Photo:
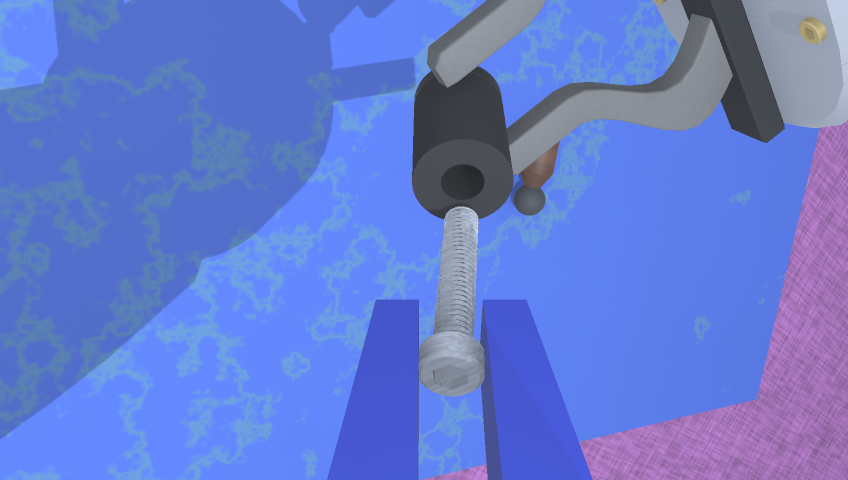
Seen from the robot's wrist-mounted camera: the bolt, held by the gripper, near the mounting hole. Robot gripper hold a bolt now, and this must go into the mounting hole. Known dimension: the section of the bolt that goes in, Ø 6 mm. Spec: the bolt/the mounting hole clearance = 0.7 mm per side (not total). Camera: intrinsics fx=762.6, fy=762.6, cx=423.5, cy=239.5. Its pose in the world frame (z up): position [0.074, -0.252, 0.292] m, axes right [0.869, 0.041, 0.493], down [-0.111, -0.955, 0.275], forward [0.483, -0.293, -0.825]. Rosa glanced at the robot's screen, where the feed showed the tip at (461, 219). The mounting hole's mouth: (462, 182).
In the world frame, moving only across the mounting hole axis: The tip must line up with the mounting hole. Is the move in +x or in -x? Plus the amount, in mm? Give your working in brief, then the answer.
Move right ≈ 0.5 mm, along [0.85, 0.11, 0.52]
Move away from the camera ≈ -7.0 mm, along [0.29, -0.91, -0.28]
x: 0.5 × 0.85 + -7.0 × 0.29 = -1.6 mm
So: -x, 1.6 mm
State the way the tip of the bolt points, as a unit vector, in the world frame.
[0.51, 0.38, -0.77]
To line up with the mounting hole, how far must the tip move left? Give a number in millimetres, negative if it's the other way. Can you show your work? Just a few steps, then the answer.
Tip at (461, 219), mounting hole at (462, 182)
Gap along the axis ≈ 1.0 mm
Pushed straight in, it lands at (461, 215)
Its miss has a component of 2.9 px left
Scale that way ≈ 5.89 px/mm
Offset = 2.9 / 5.89 = 0.5 mm
So: -0.5
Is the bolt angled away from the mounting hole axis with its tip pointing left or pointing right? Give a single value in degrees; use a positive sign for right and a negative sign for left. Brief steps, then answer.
Tip at (461, 219)
30 mm back along its center line: (452, 347)
If it were straight, that would be at (469, 350)
The difference has a component of 16.3 px left
At about 7.06 px/mm, that's 16.3 / 7.06 = 2.3 mm
Its tail end leans asin(2.3 / 30) = 4° that way, so its tip points right
So: 4
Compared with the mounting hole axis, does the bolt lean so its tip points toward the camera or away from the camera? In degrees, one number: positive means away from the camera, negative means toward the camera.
1
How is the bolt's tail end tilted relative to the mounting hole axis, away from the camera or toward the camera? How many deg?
Toward, 1°
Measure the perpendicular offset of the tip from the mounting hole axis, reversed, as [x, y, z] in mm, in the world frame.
[-1.6, 6.5, 2.2]
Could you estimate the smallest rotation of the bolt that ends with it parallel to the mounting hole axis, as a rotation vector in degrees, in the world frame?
[0, 4, 2]
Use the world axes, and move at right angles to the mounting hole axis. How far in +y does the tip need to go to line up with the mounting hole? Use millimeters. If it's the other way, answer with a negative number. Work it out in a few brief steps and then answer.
Move right ≈ 0.5 mm, along [0.85, 0.11, 0.52]
Move away from the camera ≈ -7.0 mm, along [0.29, -0.91, -0.28]
y: 0.5 × 0.11 + -7.0 × -0.91 = 6.4 mm
So: 6.4
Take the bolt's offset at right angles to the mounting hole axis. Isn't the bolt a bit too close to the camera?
No
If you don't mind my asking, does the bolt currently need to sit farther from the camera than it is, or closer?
closer
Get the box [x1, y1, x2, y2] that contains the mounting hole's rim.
[440, 164, 484, 199]
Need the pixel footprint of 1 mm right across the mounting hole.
6.0
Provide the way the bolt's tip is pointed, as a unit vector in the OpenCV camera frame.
[0.08, -0.63, 0.77]
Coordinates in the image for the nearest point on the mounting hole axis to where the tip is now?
(462, 186)
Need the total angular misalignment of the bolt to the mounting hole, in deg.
5°
